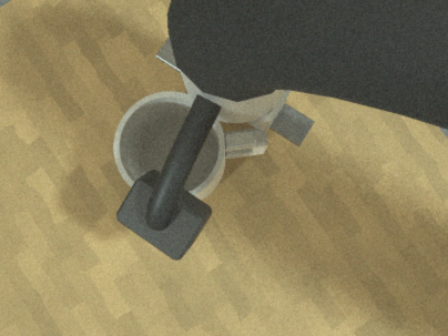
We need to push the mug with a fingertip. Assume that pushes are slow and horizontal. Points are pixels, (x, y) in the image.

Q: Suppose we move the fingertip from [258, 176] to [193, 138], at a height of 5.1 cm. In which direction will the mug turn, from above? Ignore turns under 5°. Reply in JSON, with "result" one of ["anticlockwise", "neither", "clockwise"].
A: {"result": "anticlockwise"}

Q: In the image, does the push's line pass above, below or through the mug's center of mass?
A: Above it

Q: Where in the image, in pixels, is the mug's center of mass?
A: [184, 153]

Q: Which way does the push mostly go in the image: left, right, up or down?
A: left
